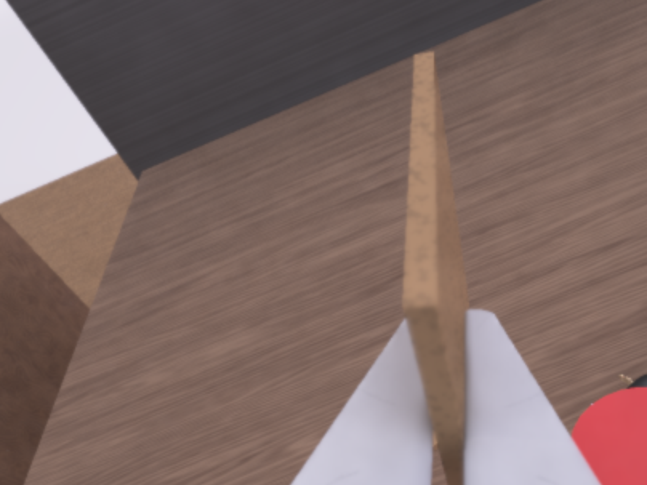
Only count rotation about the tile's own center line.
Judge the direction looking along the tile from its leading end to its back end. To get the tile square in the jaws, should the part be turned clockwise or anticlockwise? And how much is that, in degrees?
anticlockwise, 8.2 degrees
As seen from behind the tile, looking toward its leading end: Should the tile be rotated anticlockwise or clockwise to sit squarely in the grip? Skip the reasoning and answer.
clockwise
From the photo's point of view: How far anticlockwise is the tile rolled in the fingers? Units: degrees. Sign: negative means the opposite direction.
8.2
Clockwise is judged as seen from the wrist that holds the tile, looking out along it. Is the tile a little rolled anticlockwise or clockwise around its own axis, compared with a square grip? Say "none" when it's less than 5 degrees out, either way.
anticlockwise
